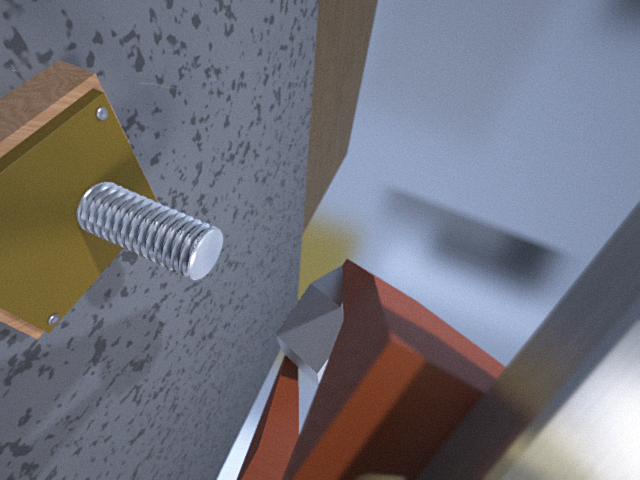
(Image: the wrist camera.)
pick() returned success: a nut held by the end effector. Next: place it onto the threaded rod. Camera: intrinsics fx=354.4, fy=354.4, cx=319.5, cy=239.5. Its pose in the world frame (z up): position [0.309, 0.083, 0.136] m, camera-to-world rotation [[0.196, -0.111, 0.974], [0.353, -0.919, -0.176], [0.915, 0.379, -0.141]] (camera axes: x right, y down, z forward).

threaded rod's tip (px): (208, 254)
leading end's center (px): (313, 308)
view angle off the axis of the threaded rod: 67°
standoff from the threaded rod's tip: 48 mm
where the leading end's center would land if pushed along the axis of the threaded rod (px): (209, 261)
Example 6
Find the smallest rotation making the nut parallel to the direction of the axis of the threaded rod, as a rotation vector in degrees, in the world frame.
[-10, 17, 0]
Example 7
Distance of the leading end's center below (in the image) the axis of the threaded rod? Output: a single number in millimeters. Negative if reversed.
+2
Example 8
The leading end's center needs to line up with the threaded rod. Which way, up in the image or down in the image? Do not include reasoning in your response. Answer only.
up
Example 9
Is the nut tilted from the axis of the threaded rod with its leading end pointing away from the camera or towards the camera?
away
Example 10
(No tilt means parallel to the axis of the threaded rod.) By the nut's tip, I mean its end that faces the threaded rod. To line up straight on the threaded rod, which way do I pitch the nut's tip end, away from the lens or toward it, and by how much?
Toward the lens, 13°
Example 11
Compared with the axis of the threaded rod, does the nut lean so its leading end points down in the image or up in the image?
up
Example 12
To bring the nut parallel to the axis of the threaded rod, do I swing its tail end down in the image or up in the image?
up
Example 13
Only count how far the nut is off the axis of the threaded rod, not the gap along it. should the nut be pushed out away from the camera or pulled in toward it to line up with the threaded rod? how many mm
pulled in toward the camera, 4 mm
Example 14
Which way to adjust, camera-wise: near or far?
Near.
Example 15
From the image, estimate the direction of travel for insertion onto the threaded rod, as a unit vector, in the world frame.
[0.00, 0.00, -1.00]
